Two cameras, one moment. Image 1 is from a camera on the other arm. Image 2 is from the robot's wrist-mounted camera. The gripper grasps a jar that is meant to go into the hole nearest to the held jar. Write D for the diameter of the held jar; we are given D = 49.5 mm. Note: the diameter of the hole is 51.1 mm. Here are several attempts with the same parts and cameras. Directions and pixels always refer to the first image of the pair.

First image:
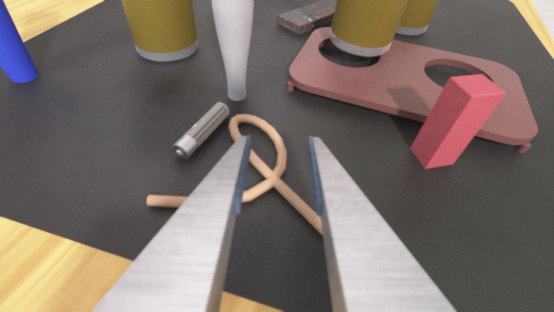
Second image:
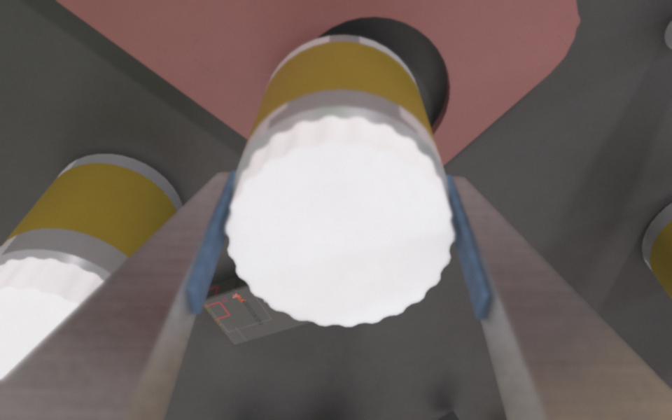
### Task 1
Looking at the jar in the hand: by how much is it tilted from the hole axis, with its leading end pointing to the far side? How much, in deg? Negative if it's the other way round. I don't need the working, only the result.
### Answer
2

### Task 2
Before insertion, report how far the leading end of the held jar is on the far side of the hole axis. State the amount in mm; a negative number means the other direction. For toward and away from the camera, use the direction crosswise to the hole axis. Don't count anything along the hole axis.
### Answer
7.7

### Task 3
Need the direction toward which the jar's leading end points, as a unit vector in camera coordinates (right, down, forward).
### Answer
[-0.08, 0.65, 0.76]

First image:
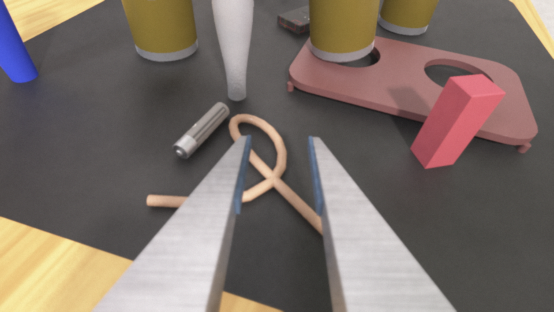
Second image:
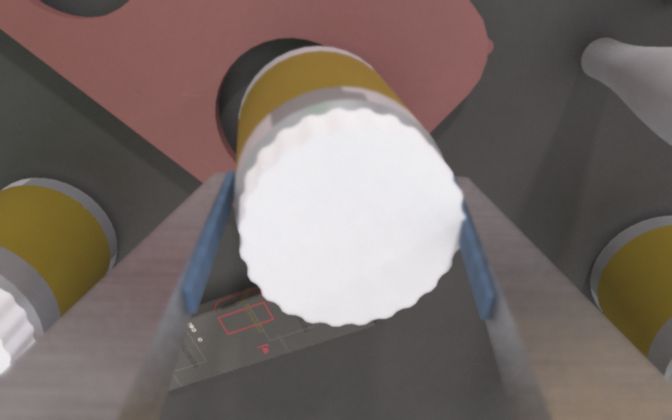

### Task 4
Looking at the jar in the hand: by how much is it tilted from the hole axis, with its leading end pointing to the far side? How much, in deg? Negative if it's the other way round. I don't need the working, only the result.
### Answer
4

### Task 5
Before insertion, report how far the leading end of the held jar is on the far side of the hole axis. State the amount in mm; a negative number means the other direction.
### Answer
-4.5

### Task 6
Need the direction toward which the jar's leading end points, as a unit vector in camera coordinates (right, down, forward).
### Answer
[0.12, 0.66, 0.74]
